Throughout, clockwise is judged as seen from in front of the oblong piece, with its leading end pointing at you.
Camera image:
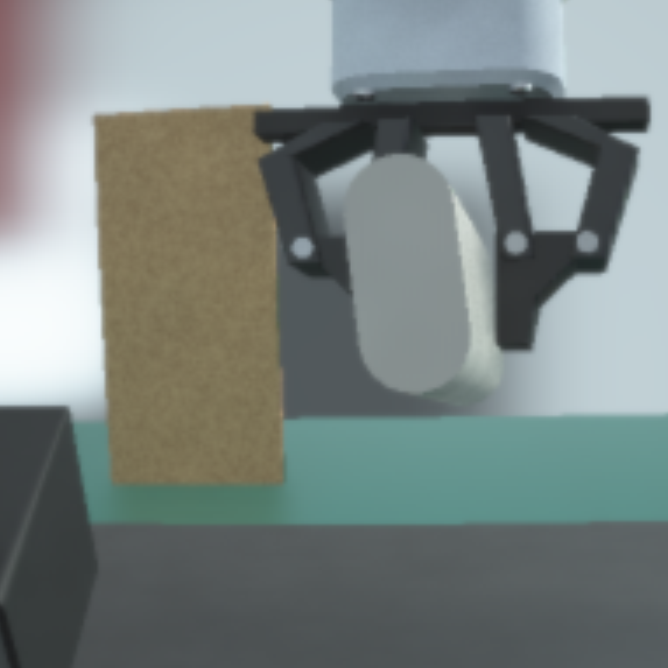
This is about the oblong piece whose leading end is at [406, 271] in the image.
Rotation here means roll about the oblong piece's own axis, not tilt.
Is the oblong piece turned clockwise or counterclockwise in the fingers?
counterclockwise
